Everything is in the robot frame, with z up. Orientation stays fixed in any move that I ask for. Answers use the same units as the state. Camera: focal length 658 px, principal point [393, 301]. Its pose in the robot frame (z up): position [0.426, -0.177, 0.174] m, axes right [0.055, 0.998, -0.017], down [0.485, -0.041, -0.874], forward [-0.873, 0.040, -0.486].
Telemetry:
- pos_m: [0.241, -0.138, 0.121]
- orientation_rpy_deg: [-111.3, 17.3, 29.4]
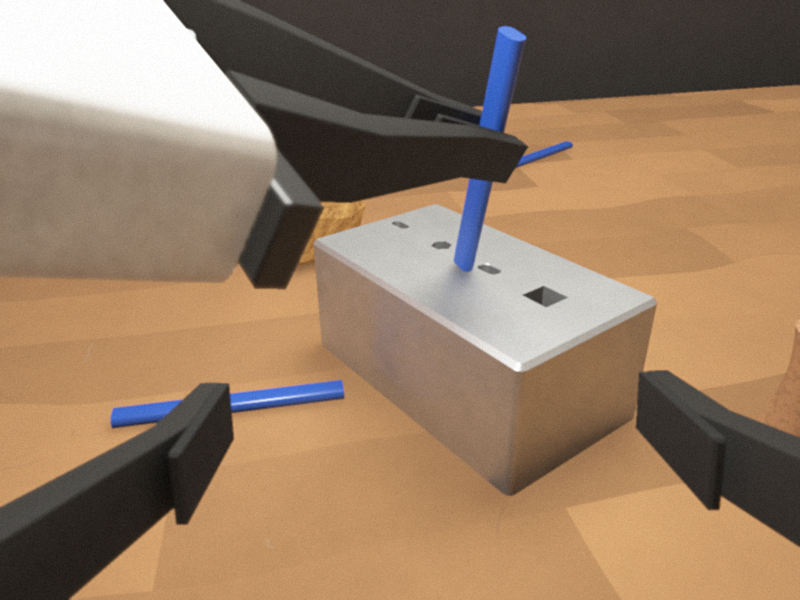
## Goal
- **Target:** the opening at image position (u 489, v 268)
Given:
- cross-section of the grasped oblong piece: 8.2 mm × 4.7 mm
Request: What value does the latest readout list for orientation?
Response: [-111.3, 17.3, 29.4]

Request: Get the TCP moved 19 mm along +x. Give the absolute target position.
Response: [0.260, -0.138, 0.121]
